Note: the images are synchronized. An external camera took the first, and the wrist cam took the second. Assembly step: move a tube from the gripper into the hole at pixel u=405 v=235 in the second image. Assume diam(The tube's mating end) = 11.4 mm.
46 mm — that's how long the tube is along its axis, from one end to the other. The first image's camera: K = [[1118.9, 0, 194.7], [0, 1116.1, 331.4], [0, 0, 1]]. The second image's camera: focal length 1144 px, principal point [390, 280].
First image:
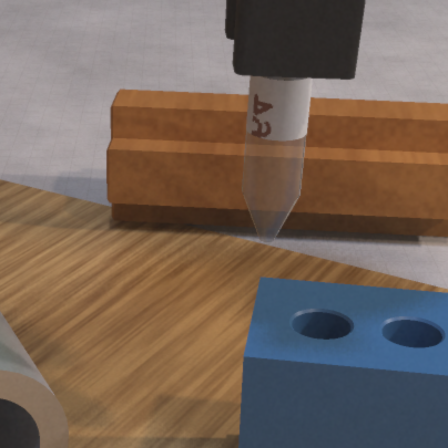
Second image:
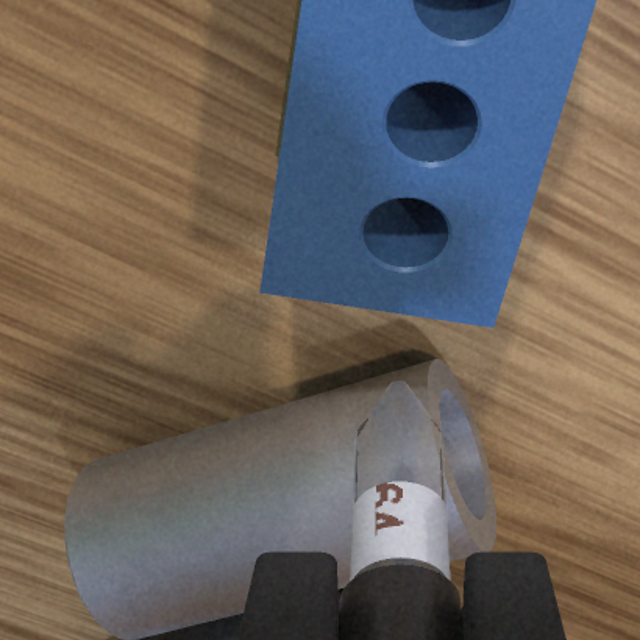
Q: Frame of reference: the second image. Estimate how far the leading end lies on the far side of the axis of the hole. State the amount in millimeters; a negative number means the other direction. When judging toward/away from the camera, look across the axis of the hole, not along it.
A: 12.3
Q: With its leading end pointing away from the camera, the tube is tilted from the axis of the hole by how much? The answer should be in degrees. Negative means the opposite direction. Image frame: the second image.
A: 1
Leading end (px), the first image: [266, 239]
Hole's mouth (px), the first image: [321, 323]
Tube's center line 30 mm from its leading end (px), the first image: [279, 92]
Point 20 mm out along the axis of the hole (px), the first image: [329, 234]
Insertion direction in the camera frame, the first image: [-0.02, 0.87, 0.49]
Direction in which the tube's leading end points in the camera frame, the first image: [-0.05, 0.87, 0.50]
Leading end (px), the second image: [398, 388]
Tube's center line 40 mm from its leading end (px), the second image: [400, 635]
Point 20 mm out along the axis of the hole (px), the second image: [405, 326]
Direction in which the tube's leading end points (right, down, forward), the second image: [0.00, -0.60, 0.80]
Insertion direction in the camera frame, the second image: [0.02, -0.62, 0.79]
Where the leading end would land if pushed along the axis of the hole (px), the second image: [399, 302]
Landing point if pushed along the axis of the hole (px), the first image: [261, 321]
